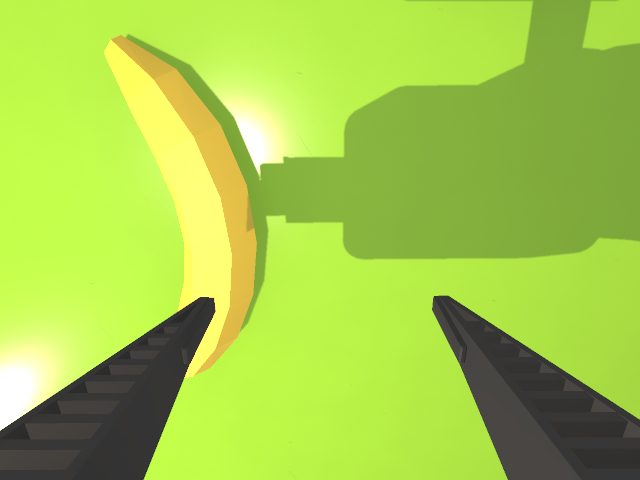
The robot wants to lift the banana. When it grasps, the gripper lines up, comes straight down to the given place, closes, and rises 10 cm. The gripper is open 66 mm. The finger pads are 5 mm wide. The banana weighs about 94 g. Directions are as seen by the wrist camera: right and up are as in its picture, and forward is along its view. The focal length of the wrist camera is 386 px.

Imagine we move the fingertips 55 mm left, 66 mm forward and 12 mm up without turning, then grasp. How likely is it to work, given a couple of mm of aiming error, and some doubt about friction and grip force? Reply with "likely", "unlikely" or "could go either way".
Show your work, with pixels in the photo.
Open fingertips: [137, 255] and [276, 255]
Their height above the table: 12 mm
Way in: clear.
The fingers overlap it by 17 mm from their tips.
Width at the pads: 34 mm
Once gripped, the pads press on it about 10° from head-on.
Weight: about 94 g
Center of mass: [201, 241], 11 mm horizontally from the middle of where it's gripped
The pads can hold that.
Answer: likely
